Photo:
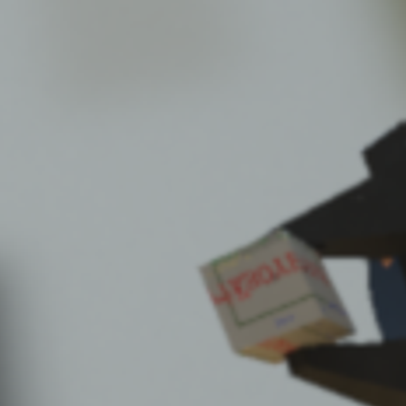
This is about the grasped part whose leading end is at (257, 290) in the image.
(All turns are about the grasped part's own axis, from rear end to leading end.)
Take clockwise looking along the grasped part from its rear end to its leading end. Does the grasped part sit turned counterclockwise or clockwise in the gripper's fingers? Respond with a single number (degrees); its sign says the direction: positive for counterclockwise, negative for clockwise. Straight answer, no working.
-9
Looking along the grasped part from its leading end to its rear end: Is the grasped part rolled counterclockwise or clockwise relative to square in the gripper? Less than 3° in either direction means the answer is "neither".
counterclockwise
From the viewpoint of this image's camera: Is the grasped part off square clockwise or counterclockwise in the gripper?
counterclockwise
